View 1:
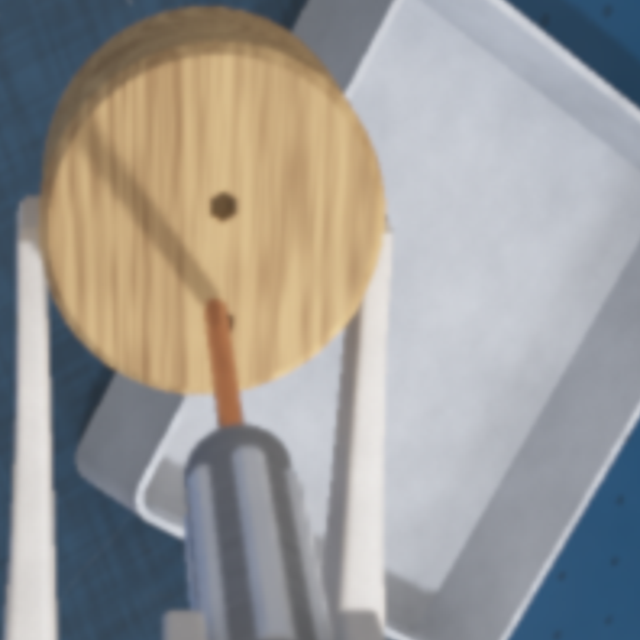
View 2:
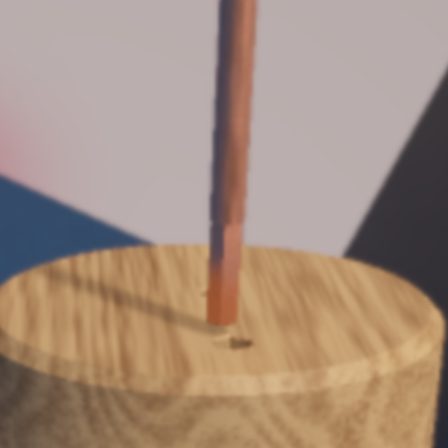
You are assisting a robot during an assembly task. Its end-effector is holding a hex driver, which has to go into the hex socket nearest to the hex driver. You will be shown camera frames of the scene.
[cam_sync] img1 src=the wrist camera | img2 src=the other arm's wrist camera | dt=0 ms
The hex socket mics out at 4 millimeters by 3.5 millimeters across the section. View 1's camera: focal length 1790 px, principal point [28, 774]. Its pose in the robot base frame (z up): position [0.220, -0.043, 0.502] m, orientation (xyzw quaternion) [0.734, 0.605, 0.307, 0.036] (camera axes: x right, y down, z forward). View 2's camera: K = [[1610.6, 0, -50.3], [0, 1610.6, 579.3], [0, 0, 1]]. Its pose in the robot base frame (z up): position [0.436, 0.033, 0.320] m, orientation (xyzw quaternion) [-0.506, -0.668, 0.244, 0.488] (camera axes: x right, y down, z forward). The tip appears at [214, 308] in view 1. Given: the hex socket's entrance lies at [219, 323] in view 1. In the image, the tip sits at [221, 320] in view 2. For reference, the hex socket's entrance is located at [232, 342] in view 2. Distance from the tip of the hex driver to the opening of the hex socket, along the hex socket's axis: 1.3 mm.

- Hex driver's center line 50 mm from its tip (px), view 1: [238, 478]
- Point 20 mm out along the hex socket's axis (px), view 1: [229, 371]
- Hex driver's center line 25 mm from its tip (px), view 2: [235, 51]
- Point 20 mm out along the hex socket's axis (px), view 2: [243, 125]
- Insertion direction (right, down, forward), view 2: [0.03, 0.89, 0.45]
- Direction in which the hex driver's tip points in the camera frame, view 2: [0.04, 0.84, 0.54]
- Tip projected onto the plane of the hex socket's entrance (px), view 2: [221, 333]
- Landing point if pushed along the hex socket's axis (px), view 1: [214, 305]
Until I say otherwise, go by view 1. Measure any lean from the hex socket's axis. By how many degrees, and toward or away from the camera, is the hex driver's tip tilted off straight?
5 degrees, toward the camera.
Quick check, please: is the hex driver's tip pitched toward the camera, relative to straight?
Yes
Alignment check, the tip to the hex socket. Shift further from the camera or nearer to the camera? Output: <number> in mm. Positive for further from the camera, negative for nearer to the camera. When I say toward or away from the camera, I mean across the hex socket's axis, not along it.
3
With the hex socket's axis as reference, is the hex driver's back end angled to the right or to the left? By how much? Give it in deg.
Left, 2°
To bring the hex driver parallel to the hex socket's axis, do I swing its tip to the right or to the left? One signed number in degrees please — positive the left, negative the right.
2
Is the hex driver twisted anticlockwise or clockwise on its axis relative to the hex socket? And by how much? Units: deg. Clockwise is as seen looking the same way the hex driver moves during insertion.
Unclear from this view: probably between 16° clockwise and 17° anticlockwise. A closer look or another angle would help.
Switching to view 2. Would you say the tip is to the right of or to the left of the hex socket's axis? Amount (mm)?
Left, 1 mm
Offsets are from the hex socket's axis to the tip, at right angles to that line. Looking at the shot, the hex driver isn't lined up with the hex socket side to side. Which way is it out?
Left
